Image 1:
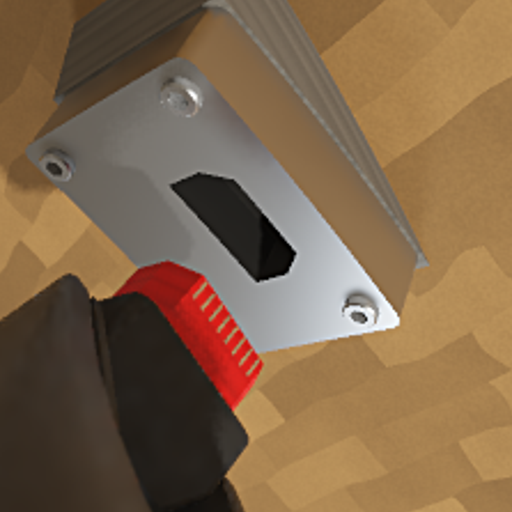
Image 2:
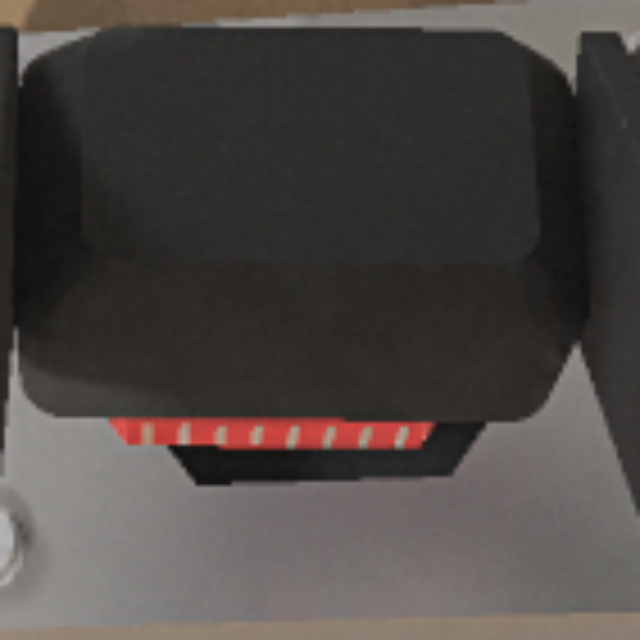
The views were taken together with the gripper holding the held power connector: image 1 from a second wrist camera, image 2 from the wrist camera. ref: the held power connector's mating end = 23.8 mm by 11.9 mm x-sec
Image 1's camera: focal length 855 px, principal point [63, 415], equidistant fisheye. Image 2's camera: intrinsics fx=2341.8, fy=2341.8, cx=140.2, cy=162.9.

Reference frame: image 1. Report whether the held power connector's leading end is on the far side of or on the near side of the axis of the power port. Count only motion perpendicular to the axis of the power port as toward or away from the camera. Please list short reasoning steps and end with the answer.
Image 1: leading end at [208, 323], power port at [239, 226]
Image 2: leading end at [270, 350], power port at [320, 392]
Let g be the gap along the axis, d the offset away from image 1's camera, and s the offset to the right in image 1
s ≈ 2.4 mm
In image 1 it looks 15.0 mm out along the axis: 0.76 g + 0.65 d - 0.01 s = 15.0
In image 2 it looks 3.3 mm out along the axis: 0.26 g + 0.93 d - 0.24 s = 3.3
Solving: g = 21.3 mm, d = -1.8 mm
Answer: Near side
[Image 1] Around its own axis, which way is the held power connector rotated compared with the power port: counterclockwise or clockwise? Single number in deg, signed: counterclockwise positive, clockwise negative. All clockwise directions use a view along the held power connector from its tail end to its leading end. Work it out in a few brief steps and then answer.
Across its leading end, its midline runs from [163, 260] to [249, 383]
Matched to the power port, that would run from [163, 260] to [249, 383]
So it's rolled about 0°
Answer: 0
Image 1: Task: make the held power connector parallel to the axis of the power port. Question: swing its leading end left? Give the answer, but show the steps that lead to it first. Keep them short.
Leading end at [208, 323]
20 mm back along its center line: [130, 416]
If it were straight, that would be at [153, 432]
The difference has a component of 28.3 px left
At about 7.27 px/mm, that's 28.3 / 7.27 = 3.9 mm
Its tail end leans asin(3.9 / 20) = 11° that way, so its leading end points right
Answer: Yes
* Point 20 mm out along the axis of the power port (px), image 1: [194, 316]
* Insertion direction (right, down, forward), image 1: [0.45, -0.80, 0.40]
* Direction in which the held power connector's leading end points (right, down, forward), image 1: [0.61, -0.68, 0.39]
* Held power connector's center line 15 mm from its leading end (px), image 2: [288, 250]
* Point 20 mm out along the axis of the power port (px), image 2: [289, 309]
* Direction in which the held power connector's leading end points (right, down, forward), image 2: [-0.01, 0.42, 0.91]
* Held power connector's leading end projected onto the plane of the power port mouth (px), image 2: [305, 433]
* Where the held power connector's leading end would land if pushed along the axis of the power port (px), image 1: [256, 226]
